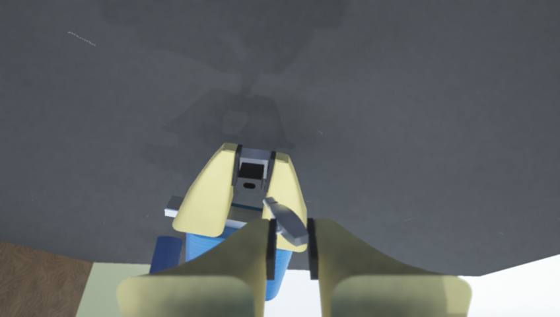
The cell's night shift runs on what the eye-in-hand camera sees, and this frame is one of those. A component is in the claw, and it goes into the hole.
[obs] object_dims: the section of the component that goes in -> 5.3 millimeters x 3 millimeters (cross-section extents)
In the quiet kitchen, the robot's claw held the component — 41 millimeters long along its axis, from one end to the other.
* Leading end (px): x=268, y=200
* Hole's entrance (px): x=249, y=185
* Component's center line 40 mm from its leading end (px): x=301, y=239
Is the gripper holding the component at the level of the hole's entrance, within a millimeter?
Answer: No
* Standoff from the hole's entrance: 10.5 mm
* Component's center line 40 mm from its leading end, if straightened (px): x=256, y=282
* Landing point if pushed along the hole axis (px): x=270, y=184
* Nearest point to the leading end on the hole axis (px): x=245, y=201
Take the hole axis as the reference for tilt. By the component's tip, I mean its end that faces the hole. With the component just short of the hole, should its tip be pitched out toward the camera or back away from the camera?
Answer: Out toward the camera
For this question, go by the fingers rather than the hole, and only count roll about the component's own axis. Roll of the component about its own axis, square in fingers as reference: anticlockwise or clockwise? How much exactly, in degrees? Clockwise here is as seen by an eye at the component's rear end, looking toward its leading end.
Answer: Hard to tell from this view: probably between 9° clockwise and 20° anticlockwise. A closer look or another angle would help.
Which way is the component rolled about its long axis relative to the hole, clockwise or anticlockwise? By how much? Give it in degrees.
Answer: Hard to tell from this view: somewhere between 6° anticlockwise and 35° anticlockwise. A closer look or another angle would help.
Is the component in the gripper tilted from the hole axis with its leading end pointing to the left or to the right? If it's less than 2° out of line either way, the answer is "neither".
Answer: Left
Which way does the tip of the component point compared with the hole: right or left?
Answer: Left
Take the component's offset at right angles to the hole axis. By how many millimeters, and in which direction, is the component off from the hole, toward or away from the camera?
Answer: 3.2 mm toward the camera
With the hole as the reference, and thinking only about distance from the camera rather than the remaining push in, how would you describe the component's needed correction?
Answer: Further from the camera
